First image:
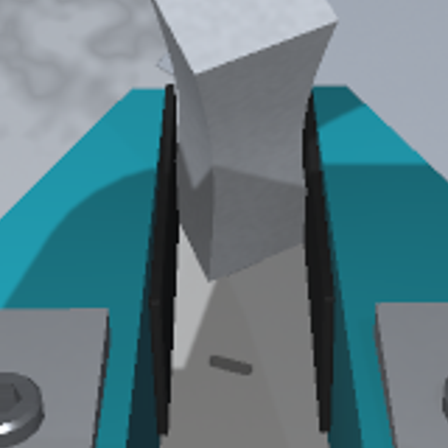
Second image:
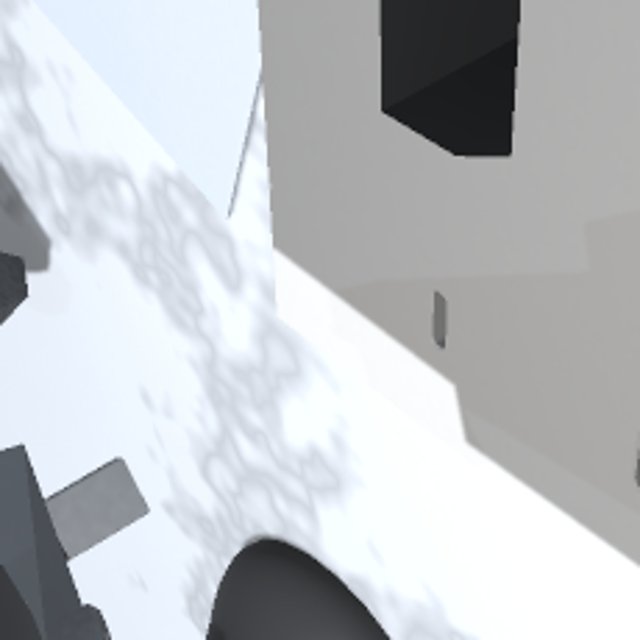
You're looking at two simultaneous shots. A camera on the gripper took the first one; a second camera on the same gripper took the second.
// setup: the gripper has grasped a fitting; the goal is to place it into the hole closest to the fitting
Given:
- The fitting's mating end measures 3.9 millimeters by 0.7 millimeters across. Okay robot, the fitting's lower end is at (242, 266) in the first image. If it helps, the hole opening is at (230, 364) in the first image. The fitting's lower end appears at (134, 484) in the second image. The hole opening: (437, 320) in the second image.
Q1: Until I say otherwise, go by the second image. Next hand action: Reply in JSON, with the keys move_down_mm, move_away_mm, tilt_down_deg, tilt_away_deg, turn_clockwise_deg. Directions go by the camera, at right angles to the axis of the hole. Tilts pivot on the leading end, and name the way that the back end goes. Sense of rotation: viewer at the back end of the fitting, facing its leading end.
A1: {"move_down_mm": 0.8, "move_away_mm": 1.1, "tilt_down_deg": 0, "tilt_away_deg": 0, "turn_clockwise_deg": 40}
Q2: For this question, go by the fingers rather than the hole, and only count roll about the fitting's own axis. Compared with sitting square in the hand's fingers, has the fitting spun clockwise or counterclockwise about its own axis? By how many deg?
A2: Counterclockwise, 23.7°
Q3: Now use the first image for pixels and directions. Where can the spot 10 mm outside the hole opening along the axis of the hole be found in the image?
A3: (229, 325)
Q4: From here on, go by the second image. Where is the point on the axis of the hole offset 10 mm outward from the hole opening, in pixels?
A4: (315, 393)
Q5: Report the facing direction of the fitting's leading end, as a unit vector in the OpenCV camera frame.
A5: [0.84, -0.49, 0.24]
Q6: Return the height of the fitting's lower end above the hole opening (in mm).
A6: 23.9 mm
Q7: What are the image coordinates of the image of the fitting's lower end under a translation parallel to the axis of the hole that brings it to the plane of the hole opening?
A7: (438, 304)
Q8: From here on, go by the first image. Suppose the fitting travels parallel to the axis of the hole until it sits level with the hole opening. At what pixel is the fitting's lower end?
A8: (243, 368)
